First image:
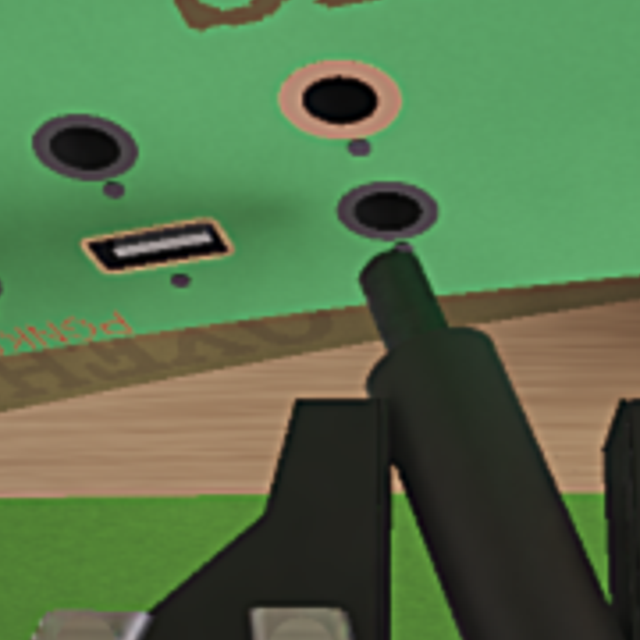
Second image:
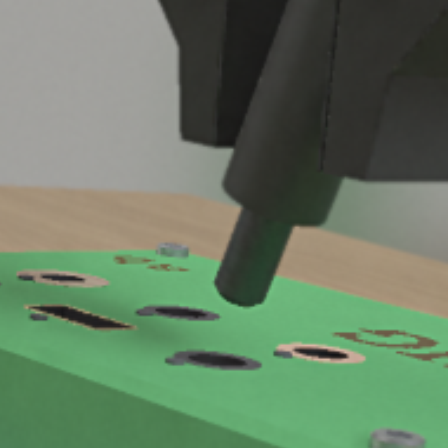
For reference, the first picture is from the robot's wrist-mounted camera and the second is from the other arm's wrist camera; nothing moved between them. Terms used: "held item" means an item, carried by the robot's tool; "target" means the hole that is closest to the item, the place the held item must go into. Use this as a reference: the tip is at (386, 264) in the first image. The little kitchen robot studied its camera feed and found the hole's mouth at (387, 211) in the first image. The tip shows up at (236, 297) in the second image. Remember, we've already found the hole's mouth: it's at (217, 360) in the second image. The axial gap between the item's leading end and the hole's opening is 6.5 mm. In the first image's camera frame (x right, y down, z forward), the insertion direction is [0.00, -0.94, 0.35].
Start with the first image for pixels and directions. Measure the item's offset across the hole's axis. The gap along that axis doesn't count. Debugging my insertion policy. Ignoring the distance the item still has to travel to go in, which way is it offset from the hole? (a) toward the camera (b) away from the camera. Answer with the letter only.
a
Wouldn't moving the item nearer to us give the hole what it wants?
No
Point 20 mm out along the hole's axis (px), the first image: (384, 414)
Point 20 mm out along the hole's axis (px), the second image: (241, 162)
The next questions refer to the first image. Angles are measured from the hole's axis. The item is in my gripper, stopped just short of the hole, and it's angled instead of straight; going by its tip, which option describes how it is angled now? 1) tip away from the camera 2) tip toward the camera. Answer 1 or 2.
1
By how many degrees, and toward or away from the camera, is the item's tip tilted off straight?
4 degrees, away from the camera.
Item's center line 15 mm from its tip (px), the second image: (288, 163)
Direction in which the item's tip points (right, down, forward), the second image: [-0.29, 0.82, 0.49]
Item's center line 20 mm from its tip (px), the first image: (469, 463)
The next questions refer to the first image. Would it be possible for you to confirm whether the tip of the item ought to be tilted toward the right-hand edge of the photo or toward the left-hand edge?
It ought to be tilted toward the right-hand edge.
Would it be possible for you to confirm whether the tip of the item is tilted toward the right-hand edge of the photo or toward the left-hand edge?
It is tilted toward the left-hand edge.
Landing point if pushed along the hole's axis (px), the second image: (228, 360)
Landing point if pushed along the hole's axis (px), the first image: (387, 202)
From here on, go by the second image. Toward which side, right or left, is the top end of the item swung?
right
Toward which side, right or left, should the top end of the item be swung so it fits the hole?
left
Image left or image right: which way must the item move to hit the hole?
Image left
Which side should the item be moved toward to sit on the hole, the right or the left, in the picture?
left
